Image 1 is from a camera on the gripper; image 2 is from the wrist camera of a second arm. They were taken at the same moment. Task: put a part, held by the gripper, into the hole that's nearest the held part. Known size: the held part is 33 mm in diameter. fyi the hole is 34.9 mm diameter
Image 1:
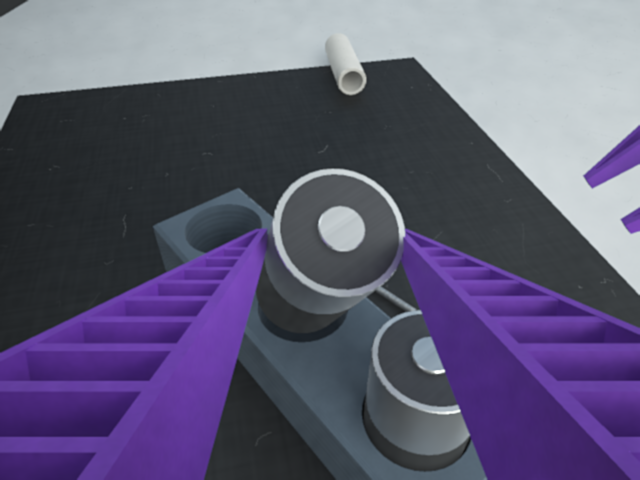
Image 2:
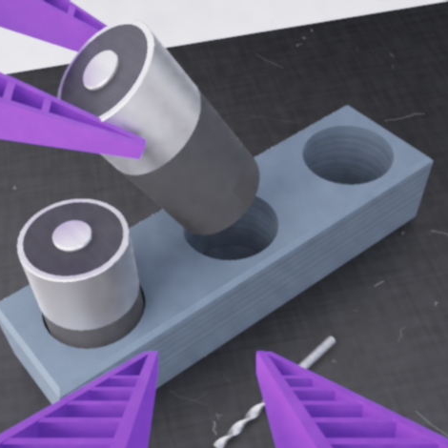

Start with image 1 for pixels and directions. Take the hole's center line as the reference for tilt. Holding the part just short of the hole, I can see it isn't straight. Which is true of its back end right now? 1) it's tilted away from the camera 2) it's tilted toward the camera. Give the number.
2
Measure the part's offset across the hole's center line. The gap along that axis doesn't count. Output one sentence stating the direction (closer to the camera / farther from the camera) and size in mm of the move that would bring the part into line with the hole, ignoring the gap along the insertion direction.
Move it 4.4 mm farther from the camera.
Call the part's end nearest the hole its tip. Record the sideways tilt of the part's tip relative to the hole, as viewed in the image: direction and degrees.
Left, 10°
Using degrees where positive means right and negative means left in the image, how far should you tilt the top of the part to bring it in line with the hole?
-10°
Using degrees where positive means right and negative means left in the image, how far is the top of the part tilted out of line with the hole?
10°
